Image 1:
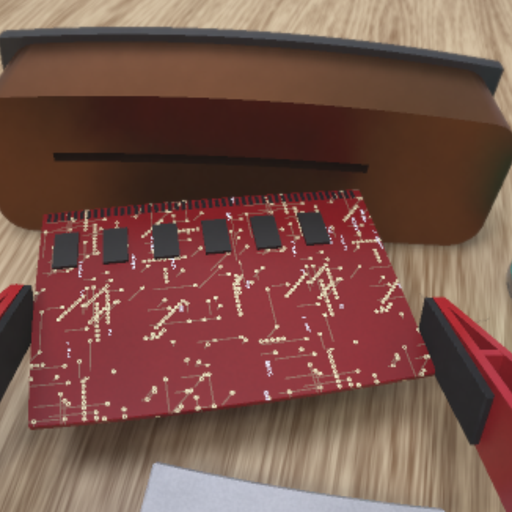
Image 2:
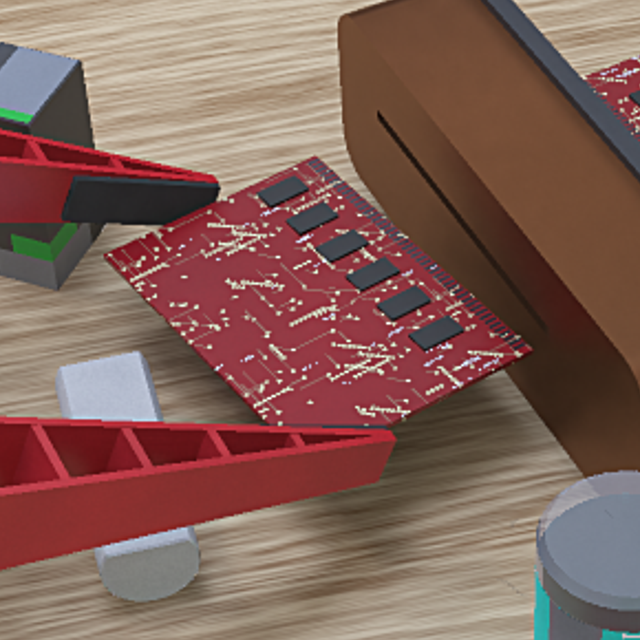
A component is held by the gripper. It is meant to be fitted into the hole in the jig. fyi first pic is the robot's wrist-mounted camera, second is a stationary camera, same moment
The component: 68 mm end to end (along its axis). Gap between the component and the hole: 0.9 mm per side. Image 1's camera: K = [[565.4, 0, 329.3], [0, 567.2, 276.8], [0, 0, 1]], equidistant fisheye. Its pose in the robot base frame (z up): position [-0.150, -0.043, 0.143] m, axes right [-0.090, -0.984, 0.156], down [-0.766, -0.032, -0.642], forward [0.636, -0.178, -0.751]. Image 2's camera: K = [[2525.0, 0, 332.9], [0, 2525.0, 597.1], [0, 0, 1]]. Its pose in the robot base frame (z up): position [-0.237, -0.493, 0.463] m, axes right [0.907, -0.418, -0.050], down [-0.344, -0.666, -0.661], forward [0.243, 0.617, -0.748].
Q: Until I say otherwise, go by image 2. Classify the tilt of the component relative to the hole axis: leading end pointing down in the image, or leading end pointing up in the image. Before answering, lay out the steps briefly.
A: Leading end at (420, 250)
50 mm back along its center line: (260, 328)
If it were straight, that would be at (244, 310)
The difference has a component of 21.7 px down in the image
At about 3.94 px/mm, that's 21.7 / 3.94 = 5.5 mm
Its back end leans asin(5.5 / 50) = 6° that way, so its leading end points up in the image
Answer: Up
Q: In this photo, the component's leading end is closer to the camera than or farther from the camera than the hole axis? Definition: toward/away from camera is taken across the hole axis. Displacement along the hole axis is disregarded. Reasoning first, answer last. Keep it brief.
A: Image 2: leading end at (420, 250), hole at (459, 218)
Image 1: leading end at (204, 201), hole at (209, 160)
Let g be the gap along the axis, d the offset away from image 2's camera, and s the offset downward in image 2
s ≈ 4.5 mm
In image 2 it looks 12.2 mm out along the axis: 0.94 g + 0.34 d = 12.2
In image 1 it looks -0.2 mm across the axis (right is positive): -0.68 d + 0.73 s = -0.2
Solving: g = 11.1 mm, d = 5.1 mm
Answer: Farther
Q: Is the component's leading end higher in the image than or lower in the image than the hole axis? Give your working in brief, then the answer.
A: Leading end at (420, 250), hole at (459, 218)
Gap along the axis ≈ 11.1 mm
Pushed straight in, it lands at (458, 237)
Its miss has a component of 17.2 px down in the image
Scale that way ≈ 3.86 px/mm
Offset = 17.2 / 3.86 = 4.5 mm
Answer: Lower
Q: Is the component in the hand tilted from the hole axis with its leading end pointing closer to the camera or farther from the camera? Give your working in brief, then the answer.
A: If it were straight, the component would be seen about 71° from end-on
It's seen about 64° from end-on
Its back end leans 71 - 64 = 7° closer to the camera, so its leading end points farther from the camera
Answer: Farther
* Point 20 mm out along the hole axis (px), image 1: (204, 204)
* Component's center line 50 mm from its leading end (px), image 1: (227, 341)
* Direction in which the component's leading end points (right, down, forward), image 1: [-0.25, -0.76, 0.60]
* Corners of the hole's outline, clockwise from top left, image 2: (378, 111), (546, 325), (546, 335), (379, 121)
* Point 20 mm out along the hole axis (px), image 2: (389, 242)
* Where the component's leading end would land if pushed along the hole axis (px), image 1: (206, 176)
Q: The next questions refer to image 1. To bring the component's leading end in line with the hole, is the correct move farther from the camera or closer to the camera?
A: Closer
